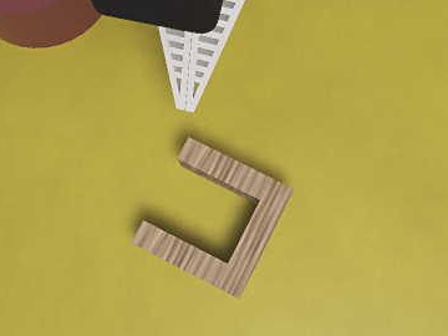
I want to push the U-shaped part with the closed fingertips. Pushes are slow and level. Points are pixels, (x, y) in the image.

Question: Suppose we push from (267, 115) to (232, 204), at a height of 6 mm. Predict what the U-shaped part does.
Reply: It slides along with almost no turn.
